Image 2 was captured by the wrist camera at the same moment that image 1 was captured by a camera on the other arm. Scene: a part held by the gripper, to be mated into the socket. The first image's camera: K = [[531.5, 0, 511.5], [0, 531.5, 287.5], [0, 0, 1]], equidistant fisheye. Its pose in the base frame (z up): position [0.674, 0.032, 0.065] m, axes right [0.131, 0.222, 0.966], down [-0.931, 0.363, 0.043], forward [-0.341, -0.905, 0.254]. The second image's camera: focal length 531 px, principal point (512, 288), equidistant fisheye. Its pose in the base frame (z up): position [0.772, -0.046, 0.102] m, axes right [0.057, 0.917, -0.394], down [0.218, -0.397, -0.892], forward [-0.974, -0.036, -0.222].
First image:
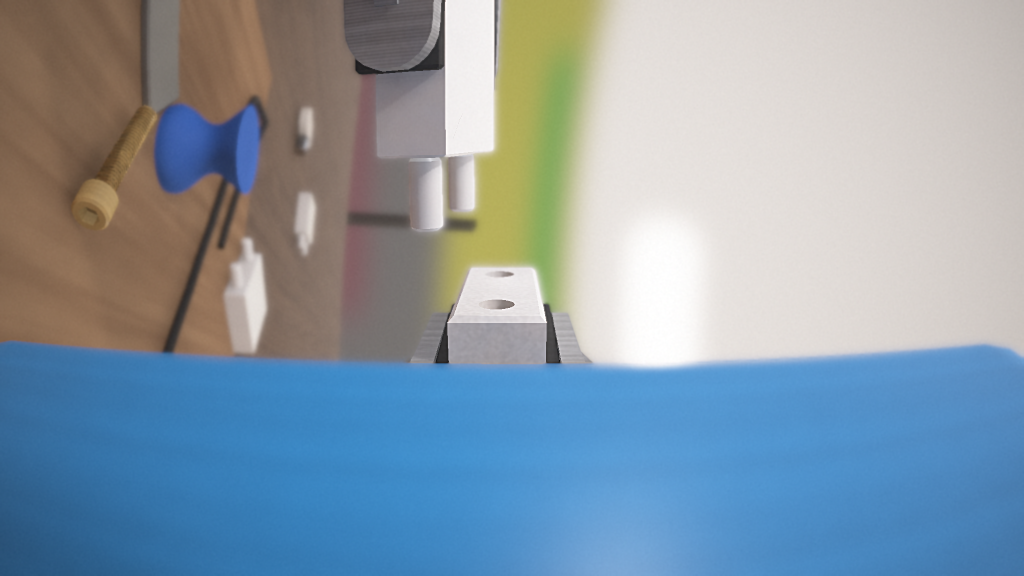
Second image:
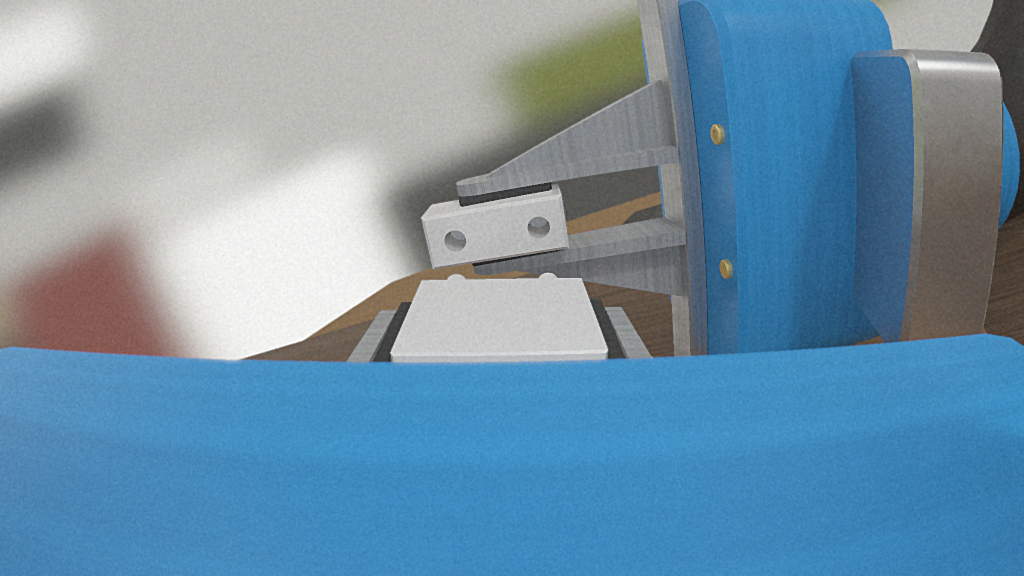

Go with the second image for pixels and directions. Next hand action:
Twist the part 9 degrees counterclockwise, as seen from its tail end. Shift the part 3.1 mm left and 7.9 mm to the near side. Then slide it straight in.
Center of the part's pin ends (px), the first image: (446, 219)
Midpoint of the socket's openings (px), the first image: (498, 287)
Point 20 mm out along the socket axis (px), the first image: (497, 167)
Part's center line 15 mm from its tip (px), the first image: (444, 128)
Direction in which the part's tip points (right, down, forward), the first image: [0.00, 0.96, 0.27]
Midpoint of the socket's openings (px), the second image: (496, 234)
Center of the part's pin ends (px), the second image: (502, 282)
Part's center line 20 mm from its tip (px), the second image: (501, 318)
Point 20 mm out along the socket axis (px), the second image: (491, 259)
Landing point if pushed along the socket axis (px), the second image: (504, 266)
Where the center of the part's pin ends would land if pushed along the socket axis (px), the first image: (448, 288)
